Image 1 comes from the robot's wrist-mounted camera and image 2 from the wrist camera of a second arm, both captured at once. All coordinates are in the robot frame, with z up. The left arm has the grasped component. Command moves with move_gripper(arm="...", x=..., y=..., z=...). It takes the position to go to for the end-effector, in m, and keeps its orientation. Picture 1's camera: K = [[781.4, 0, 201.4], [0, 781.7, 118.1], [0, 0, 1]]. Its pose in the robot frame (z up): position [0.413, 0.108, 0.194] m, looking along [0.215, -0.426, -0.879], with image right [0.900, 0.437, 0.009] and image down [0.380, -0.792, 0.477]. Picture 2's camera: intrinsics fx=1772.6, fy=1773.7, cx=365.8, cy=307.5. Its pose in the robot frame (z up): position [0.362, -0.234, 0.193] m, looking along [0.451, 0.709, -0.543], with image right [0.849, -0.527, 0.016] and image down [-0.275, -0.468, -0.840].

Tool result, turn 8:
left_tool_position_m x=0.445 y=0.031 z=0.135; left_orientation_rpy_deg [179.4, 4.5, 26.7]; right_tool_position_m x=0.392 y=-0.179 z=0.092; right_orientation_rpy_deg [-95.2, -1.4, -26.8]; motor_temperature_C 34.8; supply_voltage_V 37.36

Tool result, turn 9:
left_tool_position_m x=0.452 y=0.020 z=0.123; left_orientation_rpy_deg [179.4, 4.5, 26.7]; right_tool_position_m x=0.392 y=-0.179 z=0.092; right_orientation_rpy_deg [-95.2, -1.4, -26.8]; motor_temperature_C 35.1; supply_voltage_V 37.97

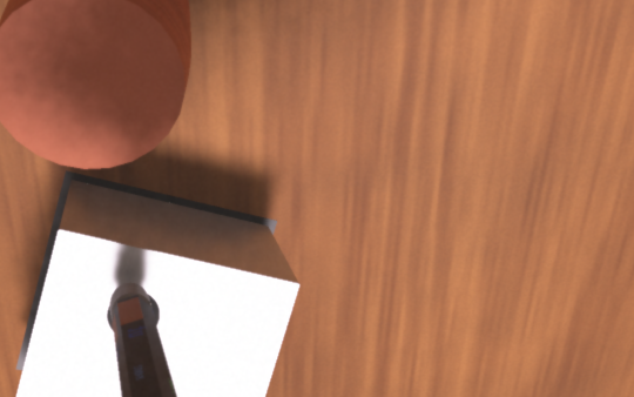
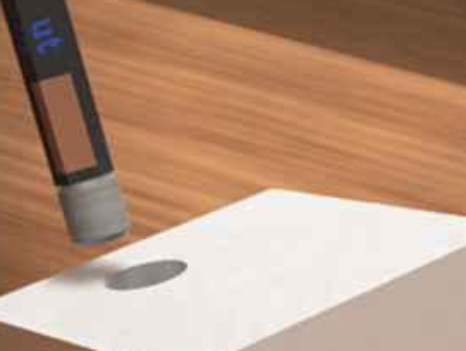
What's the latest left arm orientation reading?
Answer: [179.4, 4.5, 26.7]
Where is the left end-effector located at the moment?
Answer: x=0.452 y=0.020 z=0.123
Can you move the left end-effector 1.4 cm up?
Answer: move_gripper(arm="left", x=0.452, y=0.020, z=0.137)
